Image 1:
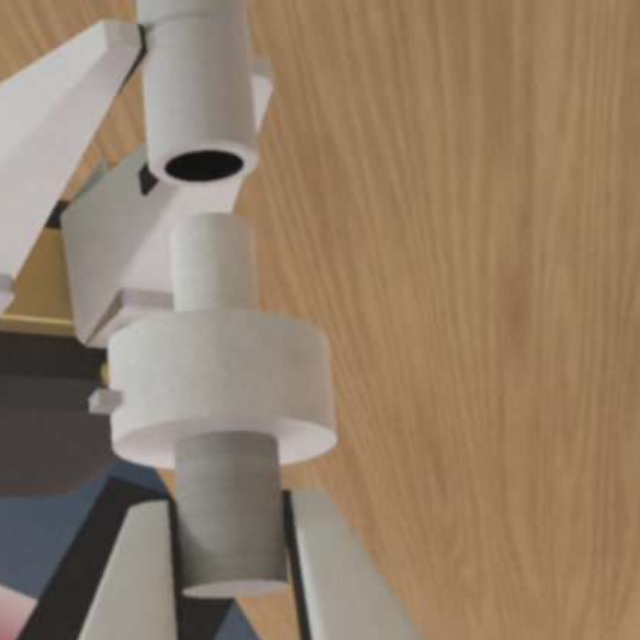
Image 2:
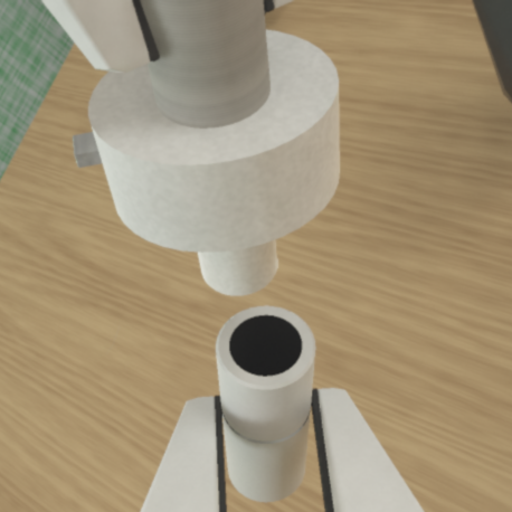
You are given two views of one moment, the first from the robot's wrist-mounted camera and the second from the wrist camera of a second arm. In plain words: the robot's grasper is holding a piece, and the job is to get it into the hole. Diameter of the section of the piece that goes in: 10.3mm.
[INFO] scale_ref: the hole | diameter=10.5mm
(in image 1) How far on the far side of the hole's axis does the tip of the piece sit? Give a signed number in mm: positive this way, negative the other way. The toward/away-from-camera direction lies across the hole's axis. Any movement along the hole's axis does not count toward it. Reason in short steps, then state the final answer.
Image 1: tip at (211, 230), hole at (204, 166)
Image 2: tip at (240, 268), hole at (265, 345)
Let g be the gap along the axis, d the offset away from image 1's camera, and s the offset to the right in image 1
s ≈ 0.3 mm
In image 1 it looks 7.6 mm out along the axis: 0.92 g + 0.38 d = 7.6
In image 2 it looks 10.3 mm out along the axis: 0.55 g - 0.68 d + 0.48 s = 10.3
Solving: g = 10.8 mm, d = -6.2 mm
=> -6.2
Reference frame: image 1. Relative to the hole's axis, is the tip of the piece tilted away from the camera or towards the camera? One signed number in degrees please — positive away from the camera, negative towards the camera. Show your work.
If it were straight, the piece would be seen about 70° from end-on
It's seen about 64° from end-on
Its back end leans 70 - 64 = 6° towards the camera, so its tip points away from the camera
=> 6
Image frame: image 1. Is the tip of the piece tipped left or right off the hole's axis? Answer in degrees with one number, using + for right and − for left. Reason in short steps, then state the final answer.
Tip at (211, 230)
30 mm back along its center line: (227, 464)
If it were straight, that would be at (231, 469)
The difference has a component of 3.1 px left
At about 8.29 px/mm, that's 3.1 / 8.29 = 0.4 mm
Its back end leans asin(0.4 / 30) = 1° that way, so its tip points right
=> 1
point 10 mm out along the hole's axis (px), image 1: (210, 241)
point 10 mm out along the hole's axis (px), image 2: (265, 303)
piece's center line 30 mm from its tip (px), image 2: (210, 72)
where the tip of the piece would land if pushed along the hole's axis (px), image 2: (242, 315)
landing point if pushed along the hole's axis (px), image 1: (205, 146)
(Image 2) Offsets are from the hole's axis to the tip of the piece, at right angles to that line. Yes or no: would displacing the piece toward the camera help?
Yes
